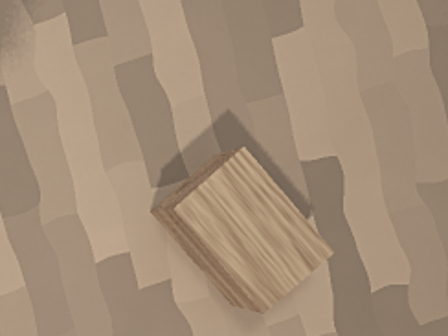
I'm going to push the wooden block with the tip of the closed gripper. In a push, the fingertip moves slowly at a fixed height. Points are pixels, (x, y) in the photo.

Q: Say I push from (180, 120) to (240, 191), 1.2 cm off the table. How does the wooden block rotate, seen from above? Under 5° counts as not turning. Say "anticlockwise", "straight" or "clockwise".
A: clockwise
